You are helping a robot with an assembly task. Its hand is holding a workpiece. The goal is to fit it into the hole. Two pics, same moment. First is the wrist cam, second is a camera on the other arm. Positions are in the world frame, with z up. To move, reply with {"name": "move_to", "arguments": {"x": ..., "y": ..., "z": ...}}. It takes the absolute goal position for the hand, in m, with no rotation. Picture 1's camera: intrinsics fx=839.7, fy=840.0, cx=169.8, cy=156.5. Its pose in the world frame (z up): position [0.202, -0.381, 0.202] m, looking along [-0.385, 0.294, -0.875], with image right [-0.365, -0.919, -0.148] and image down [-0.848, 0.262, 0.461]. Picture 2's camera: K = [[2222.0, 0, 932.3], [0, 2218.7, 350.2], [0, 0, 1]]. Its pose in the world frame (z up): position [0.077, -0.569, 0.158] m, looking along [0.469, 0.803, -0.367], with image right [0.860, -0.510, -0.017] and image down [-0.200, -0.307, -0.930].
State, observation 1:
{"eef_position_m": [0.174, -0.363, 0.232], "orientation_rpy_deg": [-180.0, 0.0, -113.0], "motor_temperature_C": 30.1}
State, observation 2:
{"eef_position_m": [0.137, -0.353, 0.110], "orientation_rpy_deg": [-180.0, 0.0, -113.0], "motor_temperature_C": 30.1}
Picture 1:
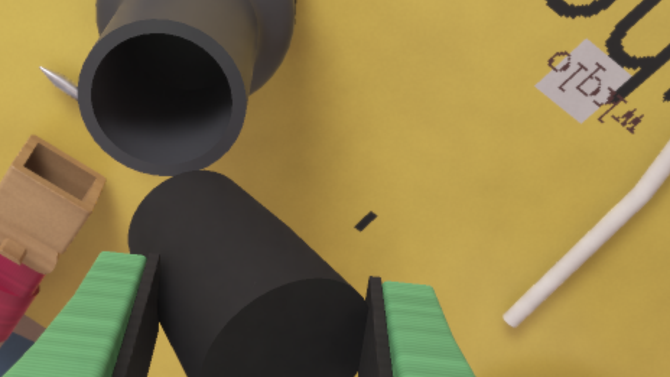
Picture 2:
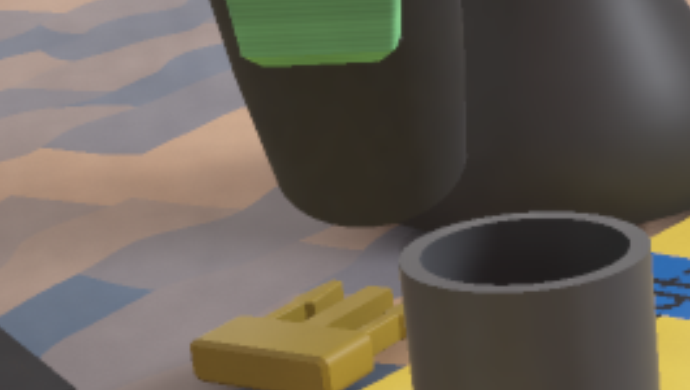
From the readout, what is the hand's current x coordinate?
0.137 m
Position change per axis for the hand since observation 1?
[-0.037, 0.010, -0.122]
